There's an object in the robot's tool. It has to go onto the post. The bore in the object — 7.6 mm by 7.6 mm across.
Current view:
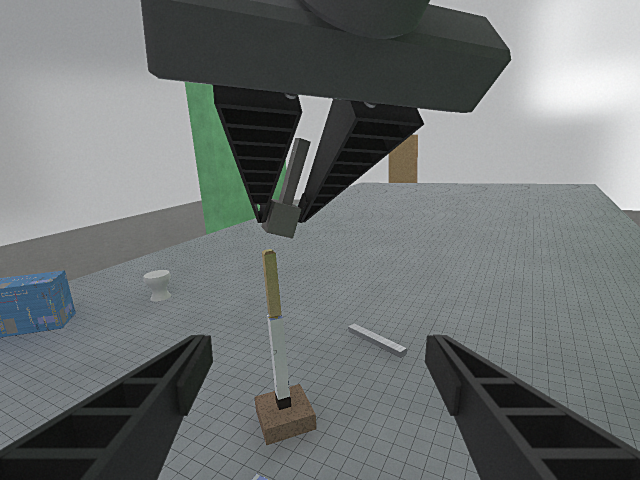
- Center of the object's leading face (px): [276, 232]
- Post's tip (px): [268, 250]
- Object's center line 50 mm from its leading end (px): [299, 153]
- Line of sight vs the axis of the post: 74°
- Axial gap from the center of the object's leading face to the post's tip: 10 mm
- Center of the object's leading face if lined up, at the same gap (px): [266, 233]
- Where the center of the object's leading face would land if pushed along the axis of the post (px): [278, 248]
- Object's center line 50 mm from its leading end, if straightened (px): [269, 149]

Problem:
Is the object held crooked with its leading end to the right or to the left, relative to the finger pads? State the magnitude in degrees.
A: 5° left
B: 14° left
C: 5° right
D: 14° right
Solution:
B

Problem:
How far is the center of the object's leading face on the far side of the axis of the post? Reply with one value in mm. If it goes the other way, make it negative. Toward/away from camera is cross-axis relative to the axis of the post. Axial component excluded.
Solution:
1

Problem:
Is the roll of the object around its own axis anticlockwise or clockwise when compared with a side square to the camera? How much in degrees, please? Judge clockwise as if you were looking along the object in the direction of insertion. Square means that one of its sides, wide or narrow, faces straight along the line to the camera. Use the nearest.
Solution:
Anticlockwise, 16°

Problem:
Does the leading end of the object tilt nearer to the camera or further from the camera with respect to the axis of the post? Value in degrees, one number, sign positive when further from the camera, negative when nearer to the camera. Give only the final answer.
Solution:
-3

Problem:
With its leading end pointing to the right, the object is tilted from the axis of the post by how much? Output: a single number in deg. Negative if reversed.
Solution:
-21

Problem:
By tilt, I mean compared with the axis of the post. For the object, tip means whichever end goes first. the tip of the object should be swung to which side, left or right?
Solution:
right
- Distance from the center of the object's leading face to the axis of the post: 6 mm
